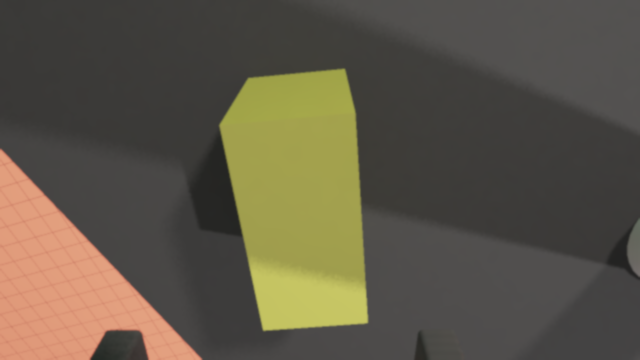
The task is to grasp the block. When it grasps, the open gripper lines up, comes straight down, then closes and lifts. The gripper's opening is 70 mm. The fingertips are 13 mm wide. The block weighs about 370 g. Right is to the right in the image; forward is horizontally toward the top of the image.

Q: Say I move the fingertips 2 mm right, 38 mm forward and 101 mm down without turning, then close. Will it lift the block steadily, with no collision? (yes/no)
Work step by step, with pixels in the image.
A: Open fingertips: [219, 98] and [381, 98]
Their height above the table: 49 mm
Way in: clear.
The fingers overlap it by 25 mm from their tips.
Width at the pads: 52 mm
Once gripped, the pads press on it head-on.
Weight: about 370 g
Center of mass: [305, 195], 53 mm horizontally from the middle of where it's gripped
The pads can hold that.
Answer: yes
